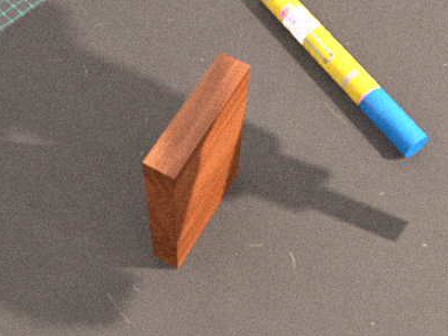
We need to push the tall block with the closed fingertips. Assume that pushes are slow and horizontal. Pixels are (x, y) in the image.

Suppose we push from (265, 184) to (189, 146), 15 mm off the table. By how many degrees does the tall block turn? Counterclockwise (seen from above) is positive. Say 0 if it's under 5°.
42
